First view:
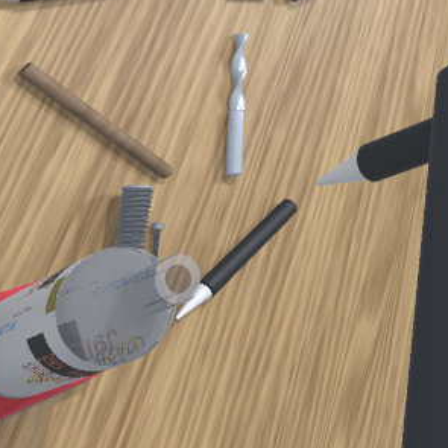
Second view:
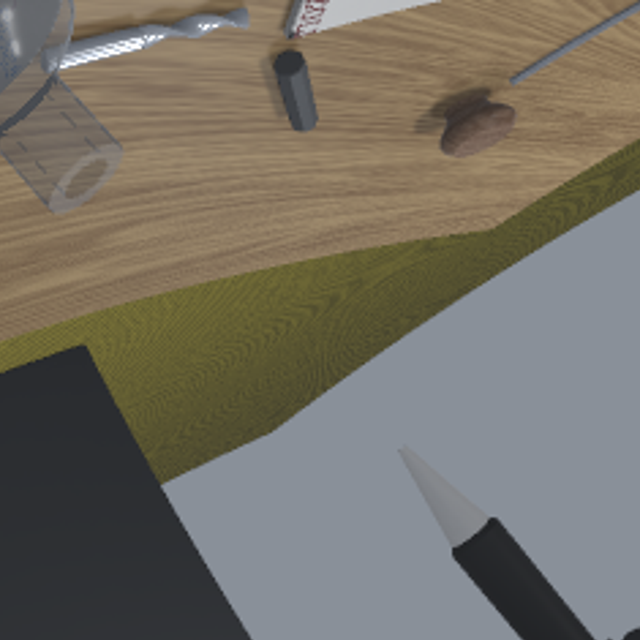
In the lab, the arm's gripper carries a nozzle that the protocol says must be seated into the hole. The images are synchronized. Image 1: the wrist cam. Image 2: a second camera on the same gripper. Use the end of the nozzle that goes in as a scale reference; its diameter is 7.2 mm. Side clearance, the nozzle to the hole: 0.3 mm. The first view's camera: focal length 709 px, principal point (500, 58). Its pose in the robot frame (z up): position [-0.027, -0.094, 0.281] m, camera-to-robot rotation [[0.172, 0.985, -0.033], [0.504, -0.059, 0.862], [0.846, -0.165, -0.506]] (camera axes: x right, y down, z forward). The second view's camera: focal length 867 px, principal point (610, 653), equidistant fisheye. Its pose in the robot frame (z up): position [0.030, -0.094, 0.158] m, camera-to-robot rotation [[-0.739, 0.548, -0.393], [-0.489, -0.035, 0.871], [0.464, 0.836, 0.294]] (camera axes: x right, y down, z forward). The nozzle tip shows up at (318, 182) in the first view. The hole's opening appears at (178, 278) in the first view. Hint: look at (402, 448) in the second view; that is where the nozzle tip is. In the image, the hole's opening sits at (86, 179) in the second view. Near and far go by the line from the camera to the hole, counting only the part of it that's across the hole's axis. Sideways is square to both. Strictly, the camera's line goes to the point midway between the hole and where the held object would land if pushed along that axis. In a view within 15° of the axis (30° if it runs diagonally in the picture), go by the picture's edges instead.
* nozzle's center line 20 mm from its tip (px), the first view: (380, 159)
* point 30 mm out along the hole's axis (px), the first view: (243, 250)
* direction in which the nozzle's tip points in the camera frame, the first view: [-0.81, 0.34, 0.47]
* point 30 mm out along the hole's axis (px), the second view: (210, 317)
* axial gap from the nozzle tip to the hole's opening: 63 mm
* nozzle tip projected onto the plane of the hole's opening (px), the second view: (128, 148)
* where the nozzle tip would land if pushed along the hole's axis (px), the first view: (170, 251)
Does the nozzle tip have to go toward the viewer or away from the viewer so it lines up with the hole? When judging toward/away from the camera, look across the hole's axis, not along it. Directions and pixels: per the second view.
toward
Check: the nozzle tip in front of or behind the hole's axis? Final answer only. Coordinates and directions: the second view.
behind
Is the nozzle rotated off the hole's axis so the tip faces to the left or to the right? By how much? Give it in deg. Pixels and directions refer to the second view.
right, 3°
